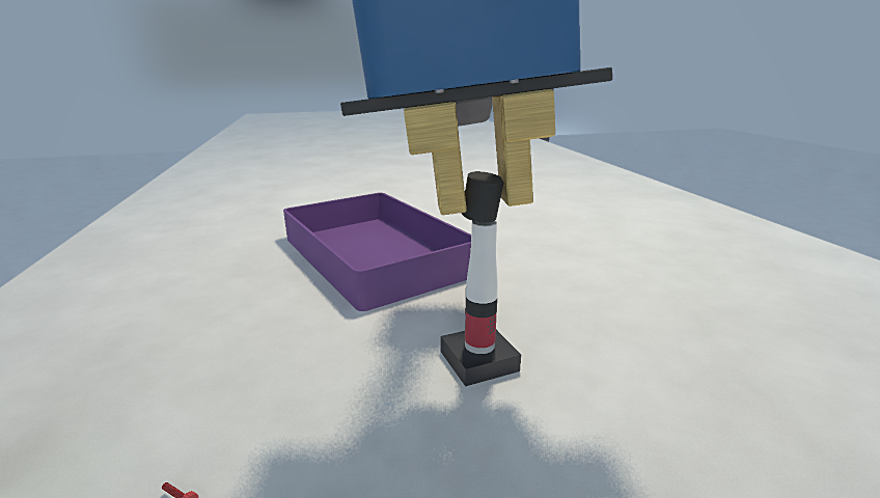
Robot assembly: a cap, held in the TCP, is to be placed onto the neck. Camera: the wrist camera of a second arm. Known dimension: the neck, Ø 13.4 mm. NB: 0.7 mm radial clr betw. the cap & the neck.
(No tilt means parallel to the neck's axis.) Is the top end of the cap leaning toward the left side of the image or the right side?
Right side
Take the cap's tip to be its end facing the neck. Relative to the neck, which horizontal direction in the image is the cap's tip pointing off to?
Left
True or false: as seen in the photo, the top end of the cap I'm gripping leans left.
False
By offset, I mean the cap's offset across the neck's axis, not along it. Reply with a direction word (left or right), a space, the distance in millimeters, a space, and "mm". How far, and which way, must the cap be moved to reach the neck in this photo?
right 3.1 mm
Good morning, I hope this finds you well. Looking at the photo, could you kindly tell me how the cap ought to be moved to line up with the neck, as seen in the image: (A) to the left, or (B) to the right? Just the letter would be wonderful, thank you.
B
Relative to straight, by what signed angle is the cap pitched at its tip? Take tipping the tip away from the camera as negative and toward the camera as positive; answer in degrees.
-3.7°
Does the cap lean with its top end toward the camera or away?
toward
